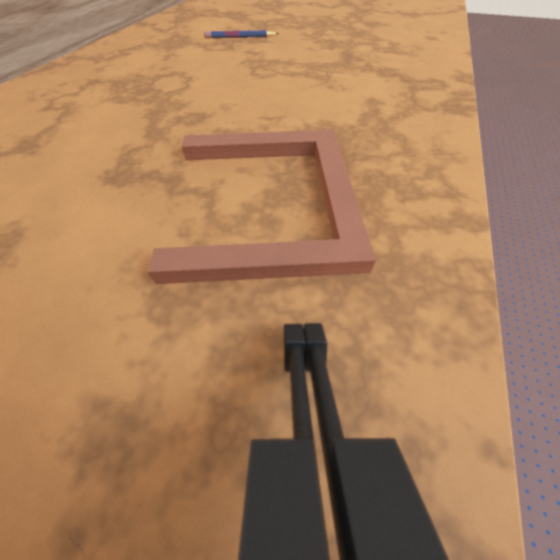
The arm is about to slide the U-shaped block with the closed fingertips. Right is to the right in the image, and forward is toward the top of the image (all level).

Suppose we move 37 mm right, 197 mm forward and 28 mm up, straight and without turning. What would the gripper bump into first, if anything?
The U-shaped block
